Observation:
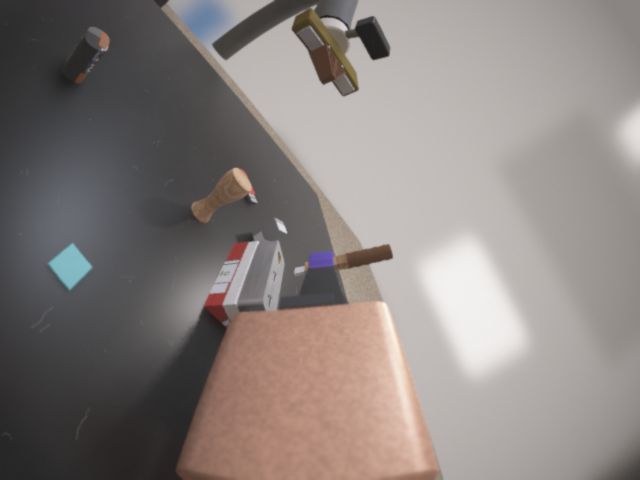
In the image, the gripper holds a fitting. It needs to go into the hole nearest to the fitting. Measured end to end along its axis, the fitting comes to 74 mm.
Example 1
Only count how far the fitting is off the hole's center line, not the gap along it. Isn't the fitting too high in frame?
Yes

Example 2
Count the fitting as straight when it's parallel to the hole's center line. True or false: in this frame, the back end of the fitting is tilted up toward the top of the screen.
True

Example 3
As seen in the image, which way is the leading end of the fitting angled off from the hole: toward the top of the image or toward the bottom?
bottom

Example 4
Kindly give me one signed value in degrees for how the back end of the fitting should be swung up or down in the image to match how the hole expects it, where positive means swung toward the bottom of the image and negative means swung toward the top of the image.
+4°
